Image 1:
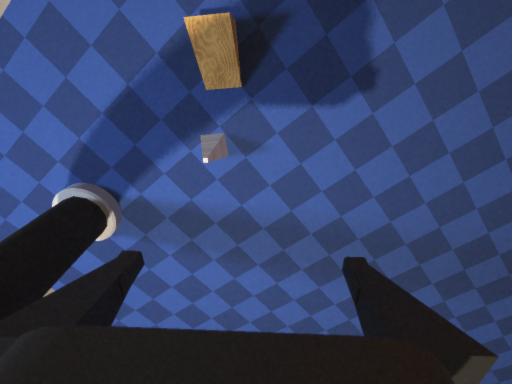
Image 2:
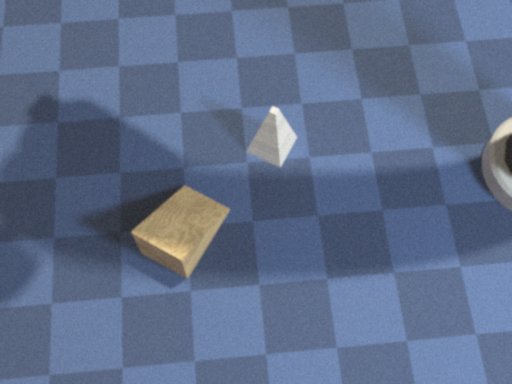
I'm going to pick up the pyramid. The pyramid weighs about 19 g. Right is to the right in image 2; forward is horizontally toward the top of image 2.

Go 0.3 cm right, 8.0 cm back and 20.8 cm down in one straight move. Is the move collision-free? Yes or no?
Yes
